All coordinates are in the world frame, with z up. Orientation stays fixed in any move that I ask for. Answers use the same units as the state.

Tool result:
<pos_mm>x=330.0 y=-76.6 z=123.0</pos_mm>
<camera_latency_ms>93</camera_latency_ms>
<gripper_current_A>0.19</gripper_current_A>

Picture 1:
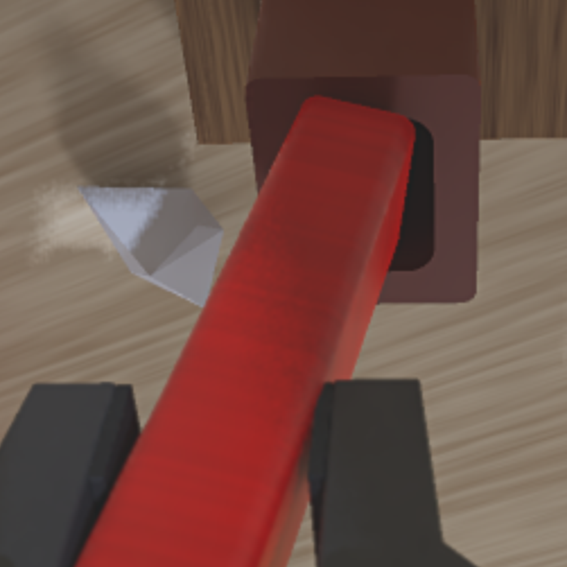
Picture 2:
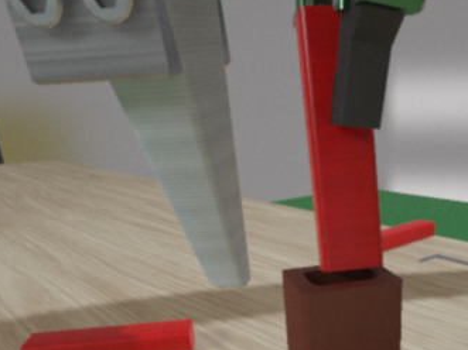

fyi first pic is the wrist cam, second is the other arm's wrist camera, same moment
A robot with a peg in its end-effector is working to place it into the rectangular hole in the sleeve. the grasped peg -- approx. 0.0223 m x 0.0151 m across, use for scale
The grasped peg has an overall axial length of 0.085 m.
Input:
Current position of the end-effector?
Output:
x=330.0 y=-76.6 z=123.0
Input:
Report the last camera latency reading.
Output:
93 ms
